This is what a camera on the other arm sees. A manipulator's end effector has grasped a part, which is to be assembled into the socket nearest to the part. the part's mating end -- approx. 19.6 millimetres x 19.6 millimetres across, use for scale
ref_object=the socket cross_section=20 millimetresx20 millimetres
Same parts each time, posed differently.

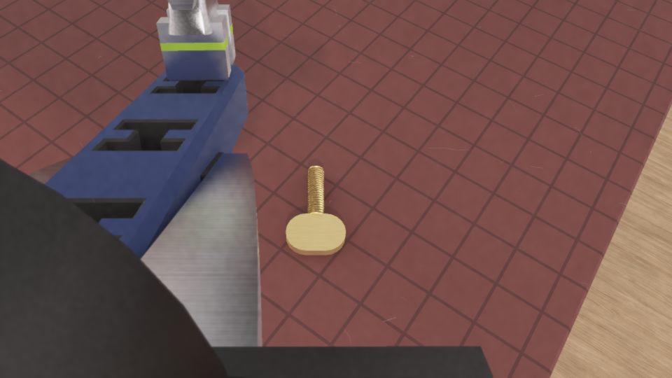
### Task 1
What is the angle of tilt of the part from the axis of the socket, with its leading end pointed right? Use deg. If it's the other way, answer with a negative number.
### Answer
2
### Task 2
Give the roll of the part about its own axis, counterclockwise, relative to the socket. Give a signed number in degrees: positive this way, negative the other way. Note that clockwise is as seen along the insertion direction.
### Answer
3
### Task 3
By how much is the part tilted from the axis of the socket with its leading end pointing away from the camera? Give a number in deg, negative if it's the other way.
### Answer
6
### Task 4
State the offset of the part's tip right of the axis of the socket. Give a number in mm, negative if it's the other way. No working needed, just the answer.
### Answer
4.8
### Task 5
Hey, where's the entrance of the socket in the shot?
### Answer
(190, 83)

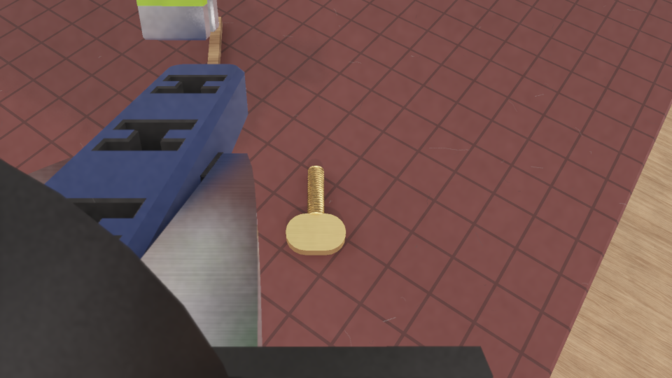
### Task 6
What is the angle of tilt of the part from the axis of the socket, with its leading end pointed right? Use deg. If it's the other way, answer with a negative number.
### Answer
0
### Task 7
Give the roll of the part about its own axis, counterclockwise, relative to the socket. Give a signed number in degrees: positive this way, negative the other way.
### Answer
0
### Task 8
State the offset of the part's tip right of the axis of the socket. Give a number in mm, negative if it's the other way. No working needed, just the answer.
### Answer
-0.1
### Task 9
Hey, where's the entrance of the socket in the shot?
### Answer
(190, 83)

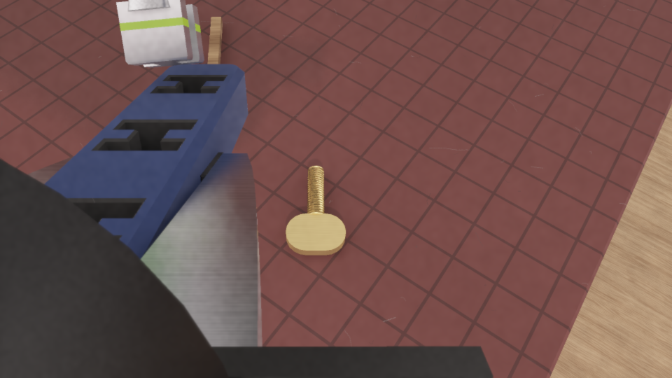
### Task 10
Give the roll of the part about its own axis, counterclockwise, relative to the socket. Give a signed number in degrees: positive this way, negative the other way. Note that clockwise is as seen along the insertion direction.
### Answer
0
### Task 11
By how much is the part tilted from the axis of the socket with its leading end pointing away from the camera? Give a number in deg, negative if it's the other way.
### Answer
-19
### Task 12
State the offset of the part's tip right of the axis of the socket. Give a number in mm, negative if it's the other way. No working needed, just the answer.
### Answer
-6.5
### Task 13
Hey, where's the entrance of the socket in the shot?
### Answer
(190, 83)
